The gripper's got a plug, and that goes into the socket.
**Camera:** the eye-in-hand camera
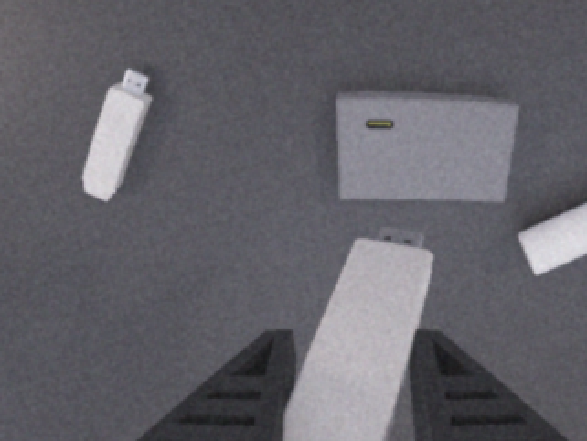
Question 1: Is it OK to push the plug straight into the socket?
No. Tilt the plug's back end 18° right and 6° closer to the camera, pivoting on its leading end. Move the plug 3 mm closer to the camera. Then slide it straight in.

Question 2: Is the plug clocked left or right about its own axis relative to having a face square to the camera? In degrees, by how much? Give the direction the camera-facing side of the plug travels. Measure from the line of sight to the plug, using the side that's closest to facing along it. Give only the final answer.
left, 11°

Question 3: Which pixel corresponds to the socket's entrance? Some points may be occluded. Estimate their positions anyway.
[379, 124]

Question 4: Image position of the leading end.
[401, 233]

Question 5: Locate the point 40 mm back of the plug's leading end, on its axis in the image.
[338, 424]

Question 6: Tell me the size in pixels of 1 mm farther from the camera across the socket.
3.1

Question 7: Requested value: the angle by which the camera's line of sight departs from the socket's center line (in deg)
17°

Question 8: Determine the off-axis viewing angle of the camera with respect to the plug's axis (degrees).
41°

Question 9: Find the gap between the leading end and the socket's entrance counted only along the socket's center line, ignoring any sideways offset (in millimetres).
60 mm

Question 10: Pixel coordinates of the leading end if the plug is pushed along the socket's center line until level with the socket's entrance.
[383, 134]

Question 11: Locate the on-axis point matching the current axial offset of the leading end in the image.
[396, 219]
